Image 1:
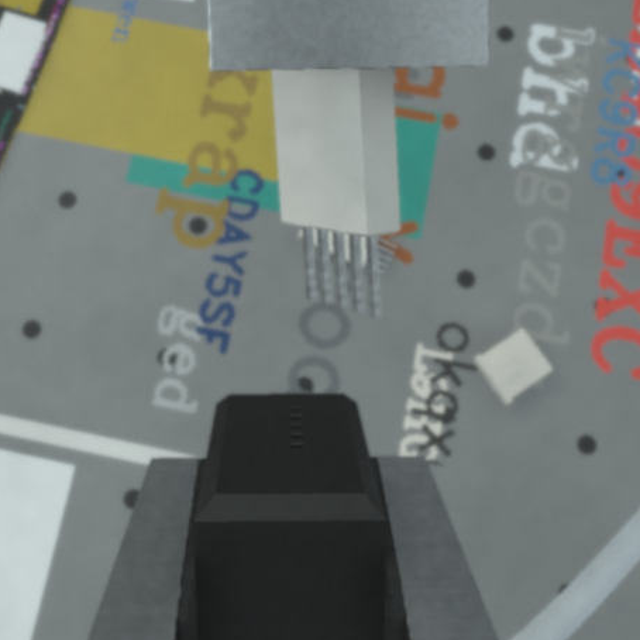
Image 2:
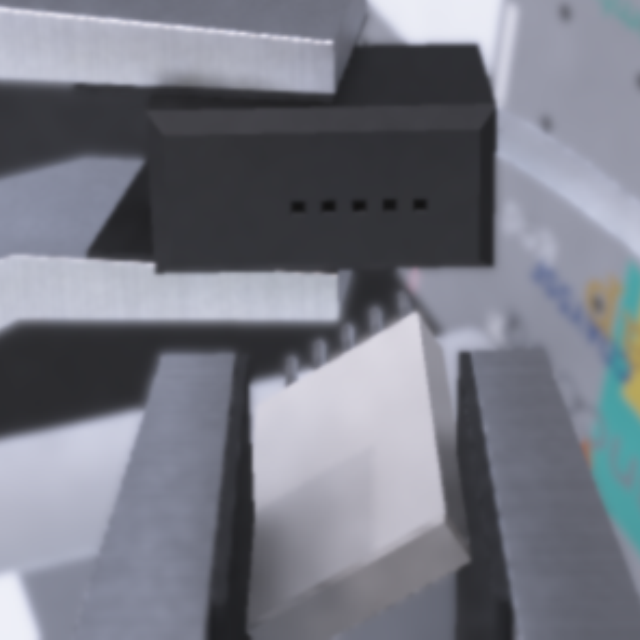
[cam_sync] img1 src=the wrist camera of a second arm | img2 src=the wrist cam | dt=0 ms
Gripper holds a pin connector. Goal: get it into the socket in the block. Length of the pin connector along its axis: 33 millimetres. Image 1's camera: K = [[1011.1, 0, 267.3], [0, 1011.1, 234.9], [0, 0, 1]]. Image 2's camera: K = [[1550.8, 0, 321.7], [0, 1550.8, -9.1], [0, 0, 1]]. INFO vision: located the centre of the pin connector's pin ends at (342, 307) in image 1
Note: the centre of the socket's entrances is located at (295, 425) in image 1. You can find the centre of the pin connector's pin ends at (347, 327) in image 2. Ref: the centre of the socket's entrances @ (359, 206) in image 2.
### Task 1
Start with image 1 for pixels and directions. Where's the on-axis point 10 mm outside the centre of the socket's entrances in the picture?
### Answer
(295, 323)

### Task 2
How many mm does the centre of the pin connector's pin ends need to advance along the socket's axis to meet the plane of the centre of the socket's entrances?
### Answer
11.9 mm

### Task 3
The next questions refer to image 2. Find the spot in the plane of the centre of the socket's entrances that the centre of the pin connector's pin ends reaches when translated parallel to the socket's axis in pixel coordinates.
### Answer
(344, 254)

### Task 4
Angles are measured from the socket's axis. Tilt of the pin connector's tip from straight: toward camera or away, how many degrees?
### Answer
Away, 3°

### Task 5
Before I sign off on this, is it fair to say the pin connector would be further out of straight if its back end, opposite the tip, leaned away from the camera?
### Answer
No

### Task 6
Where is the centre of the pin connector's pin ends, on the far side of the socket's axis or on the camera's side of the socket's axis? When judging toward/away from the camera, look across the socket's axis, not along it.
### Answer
Far side

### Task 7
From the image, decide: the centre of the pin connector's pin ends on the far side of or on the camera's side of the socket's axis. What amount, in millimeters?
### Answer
Far side, 4.3 mm

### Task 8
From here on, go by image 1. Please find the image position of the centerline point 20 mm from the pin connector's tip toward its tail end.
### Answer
(330, 88)

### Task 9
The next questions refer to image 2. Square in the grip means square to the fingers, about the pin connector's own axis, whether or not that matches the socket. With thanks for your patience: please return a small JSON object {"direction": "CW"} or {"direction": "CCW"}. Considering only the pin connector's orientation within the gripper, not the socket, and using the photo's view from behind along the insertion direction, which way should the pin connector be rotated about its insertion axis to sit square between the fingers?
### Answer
{"direction": "CW"}

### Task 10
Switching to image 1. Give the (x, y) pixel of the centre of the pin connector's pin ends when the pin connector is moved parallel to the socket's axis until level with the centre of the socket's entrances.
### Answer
(342, 430)

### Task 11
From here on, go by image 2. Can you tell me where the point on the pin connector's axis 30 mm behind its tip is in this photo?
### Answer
(357, 568)

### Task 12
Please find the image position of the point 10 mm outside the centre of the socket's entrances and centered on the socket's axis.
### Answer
(363, 264)

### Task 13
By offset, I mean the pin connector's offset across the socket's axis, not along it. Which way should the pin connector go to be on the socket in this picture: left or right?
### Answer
right

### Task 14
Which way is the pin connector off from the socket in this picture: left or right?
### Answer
left

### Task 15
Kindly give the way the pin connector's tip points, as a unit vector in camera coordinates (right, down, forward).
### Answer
[0.00, -0.26, 0.97]

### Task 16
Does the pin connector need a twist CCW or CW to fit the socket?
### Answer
It needs a 32° twist CW.

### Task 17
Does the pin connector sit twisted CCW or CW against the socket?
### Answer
It sits twisted 32° CCW.
